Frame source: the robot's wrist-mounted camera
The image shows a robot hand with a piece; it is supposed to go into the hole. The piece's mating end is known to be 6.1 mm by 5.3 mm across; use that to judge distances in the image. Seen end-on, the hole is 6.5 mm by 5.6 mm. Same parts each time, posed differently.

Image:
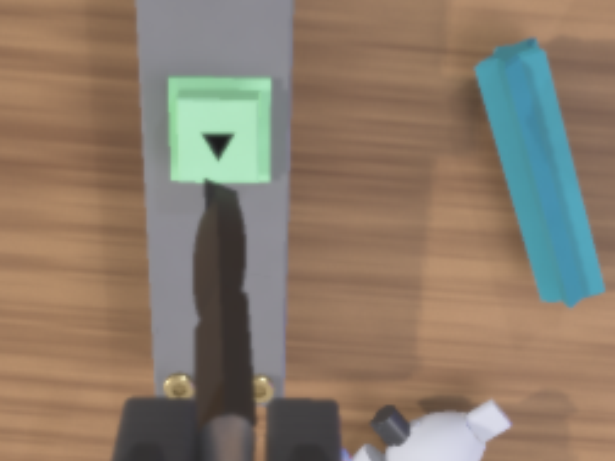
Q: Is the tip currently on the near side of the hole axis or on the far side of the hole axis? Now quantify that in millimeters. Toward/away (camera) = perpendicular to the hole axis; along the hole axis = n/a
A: near side, 1.2 mm

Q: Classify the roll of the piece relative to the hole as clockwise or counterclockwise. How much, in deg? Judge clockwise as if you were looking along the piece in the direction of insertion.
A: clockwise, 25 degrees

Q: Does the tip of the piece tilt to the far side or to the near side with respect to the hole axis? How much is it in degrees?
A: near side, 4 degrees
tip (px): (216, 192)

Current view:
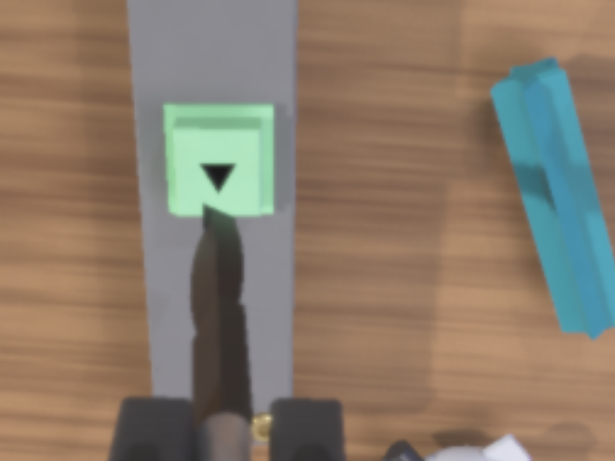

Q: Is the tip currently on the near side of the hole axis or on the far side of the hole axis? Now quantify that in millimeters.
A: far side, 3.5 mm

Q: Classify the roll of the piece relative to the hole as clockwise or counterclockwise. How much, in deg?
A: clockwise, 27 degrees
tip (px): (214, 218)

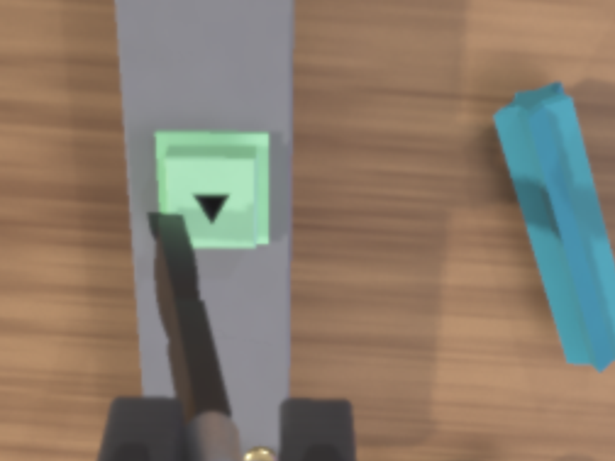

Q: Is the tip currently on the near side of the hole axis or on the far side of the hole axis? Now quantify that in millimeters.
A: far side, 4.0 mm

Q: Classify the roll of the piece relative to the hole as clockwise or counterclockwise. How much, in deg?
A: clockwise, 9 degrees
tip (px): (163, 222)

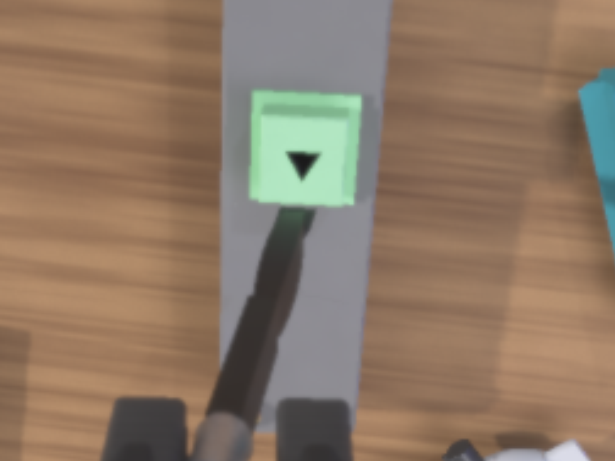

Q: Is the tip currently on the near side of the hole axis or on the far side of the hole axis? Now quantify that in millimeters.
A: far side, 4.6 mm

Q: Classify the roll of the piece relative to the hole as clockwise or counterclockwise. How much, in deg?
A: counterclockwise, 2 degrees

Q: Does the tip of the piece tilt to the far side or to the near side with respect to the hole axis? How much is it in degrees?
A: near side, 1 degree
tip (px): (298, 216)

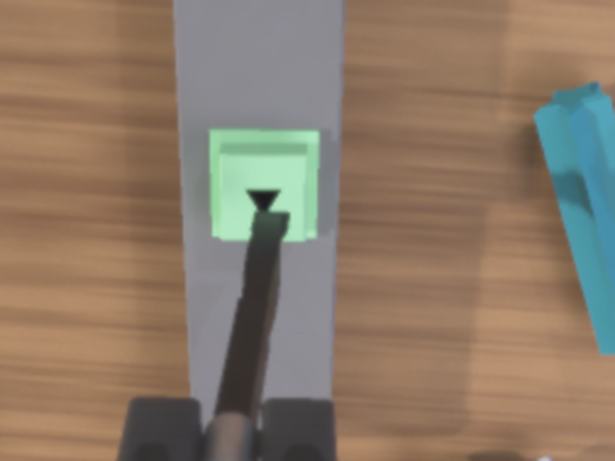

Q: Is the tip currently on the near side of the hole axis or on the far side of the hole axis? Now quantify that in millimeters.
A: far side, 0.2 mm

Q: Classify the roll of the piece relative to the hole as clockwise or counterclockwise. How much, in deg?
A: 0 degrees

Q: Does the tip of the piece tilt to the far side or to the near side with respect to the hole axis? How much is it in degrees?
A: 0 degrees
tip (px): (272, 220)

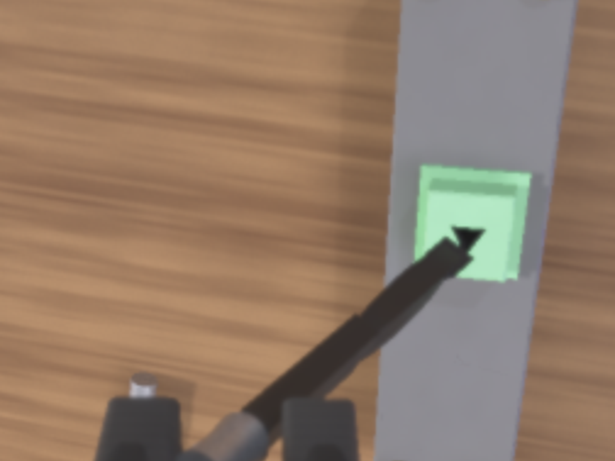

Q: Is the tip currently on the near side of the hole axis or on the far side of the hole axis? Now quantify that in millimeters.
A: near side, 3.8 mm

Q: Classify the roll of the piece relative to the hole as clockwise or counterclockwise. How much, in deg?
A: clockwise, 28 degrees
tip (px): (455, 254)

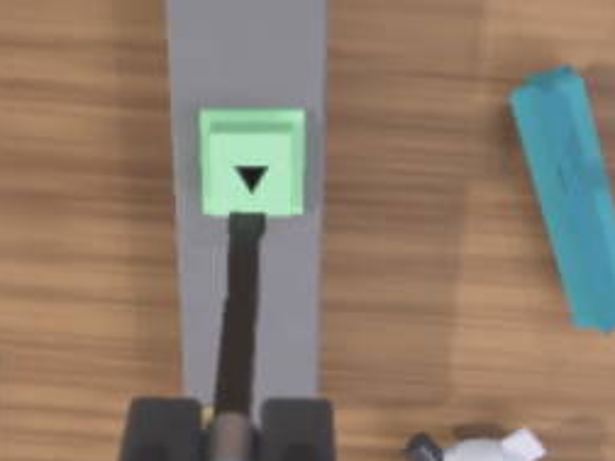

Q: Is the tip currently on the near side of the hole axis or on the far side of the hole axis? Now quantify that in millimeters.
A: 0.0 mm

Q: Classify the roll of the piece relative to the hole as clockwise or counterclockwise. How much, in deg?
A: 0 degrees

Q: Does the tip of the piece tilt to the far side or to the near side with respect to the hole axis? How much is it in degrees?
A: 0 degrees
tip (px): (248, 221)

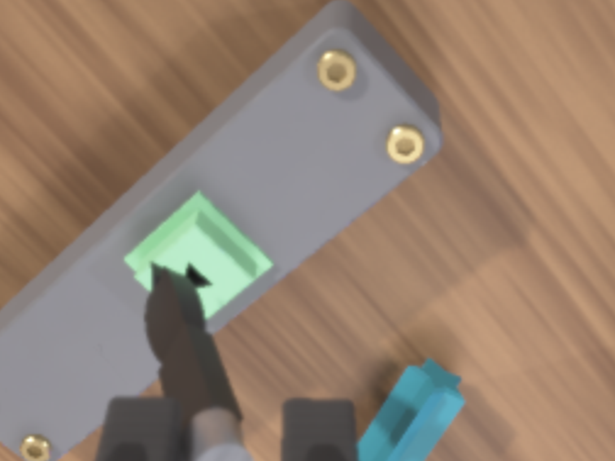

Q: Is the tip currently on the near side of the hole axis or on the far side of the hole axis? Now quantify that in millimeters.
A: near side, 3.7 mm

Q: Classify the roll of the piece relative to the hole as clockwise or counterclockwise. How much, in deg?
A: counterclockwise, 16 degrees

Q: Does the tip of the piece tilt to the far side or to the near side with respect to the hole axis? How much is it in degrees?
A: far side, 15 degrees
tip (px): (161, 277)
